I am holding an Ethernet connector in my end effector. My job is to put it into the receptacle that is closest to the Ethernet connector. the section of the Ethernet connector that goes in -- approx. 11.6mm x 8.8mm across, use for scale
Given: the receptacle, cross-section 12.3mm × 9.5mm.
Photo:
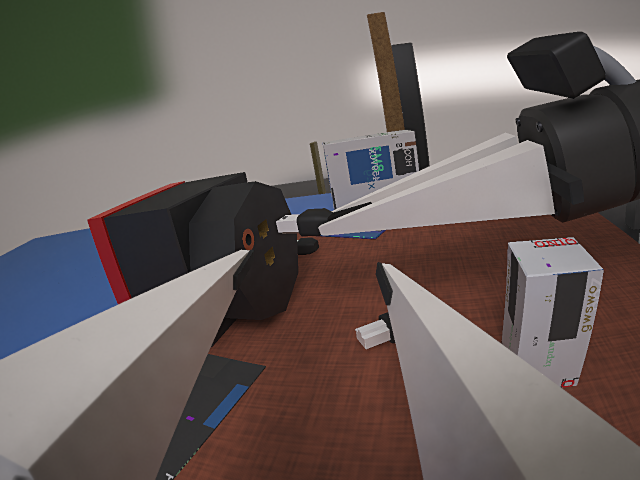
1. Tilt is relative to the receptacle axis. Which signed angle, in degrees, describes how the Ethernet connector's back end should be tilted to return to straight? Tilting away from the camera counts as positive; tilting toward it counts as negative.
+7°
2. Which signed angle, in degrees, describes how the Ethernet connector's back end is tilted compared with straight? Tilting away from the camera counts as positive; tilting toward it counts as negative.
-7°
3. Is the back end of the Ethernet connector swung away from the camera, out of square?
No
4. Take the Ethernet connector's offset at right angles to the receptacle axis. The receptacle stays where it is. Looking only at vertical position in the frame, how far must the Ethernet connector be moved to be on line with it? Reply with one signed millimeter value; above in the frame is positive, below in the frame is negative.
-2 mm
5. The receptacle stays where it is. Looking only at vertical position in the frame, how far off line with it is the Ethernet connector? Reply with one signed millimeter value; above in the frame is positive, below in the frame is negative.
+2 mm
